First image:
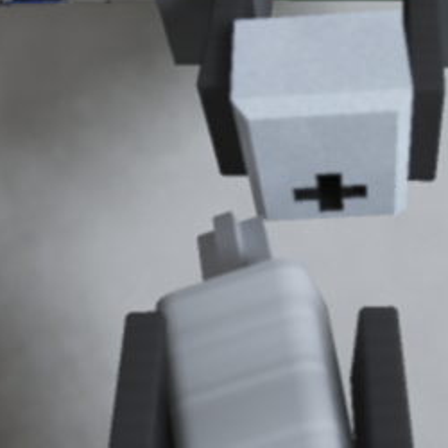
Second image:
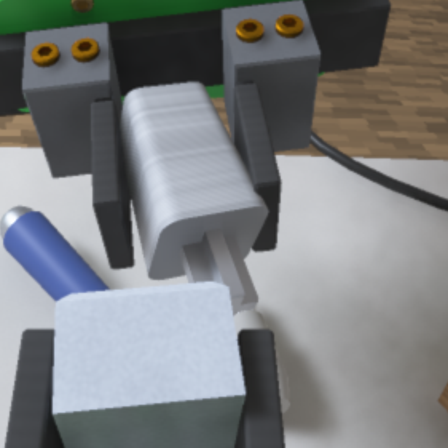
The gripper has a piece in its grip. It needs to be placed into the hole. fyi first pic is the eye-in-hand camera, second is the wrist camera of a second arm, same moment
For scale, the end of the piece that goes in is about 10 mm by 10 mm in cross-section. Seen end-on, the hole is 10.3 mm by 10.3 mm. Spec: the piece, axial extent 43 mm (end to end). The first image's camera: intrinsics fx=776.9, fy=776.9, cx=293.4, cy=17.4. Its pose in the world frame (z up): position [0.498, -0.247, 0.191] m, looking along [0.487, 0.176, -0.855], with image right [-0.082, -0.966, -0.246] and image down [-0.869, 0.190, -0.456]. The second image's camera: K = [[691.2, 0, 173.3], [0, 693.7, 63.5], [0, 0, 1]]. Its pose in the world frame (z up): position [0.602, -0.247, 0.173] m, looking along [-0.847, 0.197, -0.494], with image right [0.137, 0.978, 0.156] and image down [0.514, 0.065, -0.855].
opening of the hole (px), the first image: (330,193)
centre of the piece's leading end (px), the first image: (232,229)
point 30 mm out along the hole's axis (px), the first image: (342,411)
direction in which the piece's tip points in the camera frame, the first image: [-0.21, -0.67, 0.71]
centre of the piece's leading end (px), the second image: (230,310)
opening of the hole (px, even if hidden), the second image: (145,344)
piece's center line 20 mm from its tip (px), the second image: (194,208)
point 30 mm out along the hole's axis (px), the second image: (135,187)
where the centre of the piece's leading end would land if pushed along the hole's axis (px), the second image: (234,338)
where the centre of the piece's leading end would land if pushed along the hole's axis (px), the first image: (233,201)
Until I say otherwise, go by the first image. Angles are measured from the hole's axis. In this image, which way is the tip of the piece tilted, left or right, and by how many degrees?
Left, 11 degrees
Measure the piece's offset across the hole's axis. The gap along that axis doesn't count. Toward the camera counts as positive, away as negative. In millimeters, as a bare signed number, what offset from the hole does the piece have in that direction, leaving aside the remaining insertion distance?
-2.0
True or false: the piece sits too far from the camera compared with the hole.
True
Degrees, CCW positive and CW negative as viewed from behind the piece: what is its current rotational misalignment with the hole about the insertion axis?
9°
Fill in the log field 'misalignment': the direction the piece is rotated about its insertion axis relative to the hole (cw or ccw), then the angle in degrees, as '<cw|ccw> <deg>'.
ccw 9
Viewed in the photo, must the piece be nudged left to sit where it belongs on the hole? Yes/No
No
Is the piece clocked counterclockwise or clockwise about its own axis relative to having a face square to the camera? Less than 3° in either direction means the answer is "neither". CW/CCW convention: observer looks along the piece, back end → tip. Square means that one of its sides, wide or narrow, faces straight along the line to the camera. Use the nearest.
counterclockwise
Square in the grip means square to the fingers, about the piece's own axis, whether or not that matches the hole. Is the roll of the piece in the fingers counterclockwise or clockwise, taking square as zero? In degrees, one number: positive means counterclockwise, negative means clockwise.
14
